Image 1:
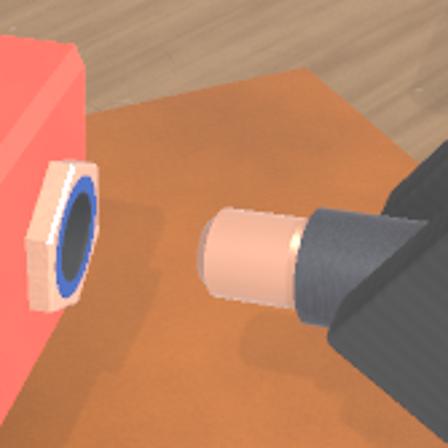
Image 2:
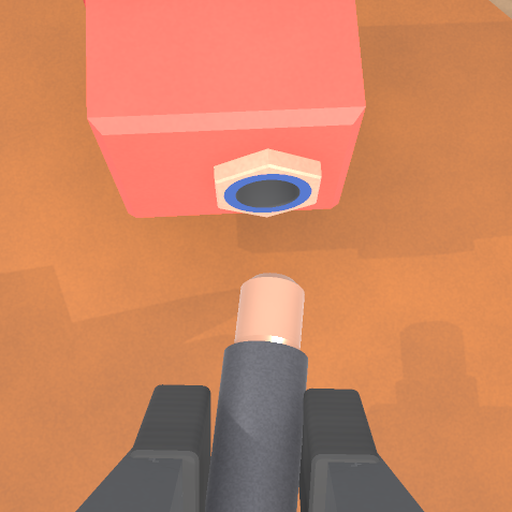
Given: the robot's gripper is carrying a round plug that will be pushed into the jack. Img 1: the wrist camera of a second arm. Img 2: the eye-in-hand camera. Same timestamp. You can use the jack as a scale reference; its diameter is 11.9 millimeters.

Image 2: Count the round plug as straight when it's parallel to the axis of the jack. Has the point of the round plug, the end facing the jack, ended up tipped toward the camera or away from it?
Away from it

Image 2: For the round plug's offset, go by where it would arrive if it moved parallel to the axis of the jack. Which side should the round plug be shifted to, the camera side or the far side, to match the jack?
The far side, 1.7 mm.

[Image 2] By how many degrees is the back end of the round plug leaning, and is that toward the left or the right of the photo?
9°, toward the left.

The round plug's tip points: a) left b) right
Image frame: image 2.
b
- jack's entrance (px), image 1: [76, 236]
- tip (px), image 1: [210, 250]
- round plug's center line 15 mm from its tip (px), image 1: [322, 267]
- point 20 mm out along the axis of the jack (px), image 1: [227, 263]
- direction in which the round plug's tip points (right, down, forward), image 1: [-0.89, -0.18, 0.42]
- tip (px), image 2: [273, 283]
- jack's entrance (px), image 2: [267, 194]
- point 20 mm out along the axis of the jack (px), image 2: [274, 298]
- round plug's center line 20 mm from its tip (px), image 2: [262, 390]
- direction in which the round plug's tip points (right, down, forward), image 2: [0.09, -0.93, 0.36]
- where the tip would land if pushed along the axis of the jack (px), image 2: [267, 190]
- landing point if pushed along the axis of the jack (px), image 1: [75, 227]
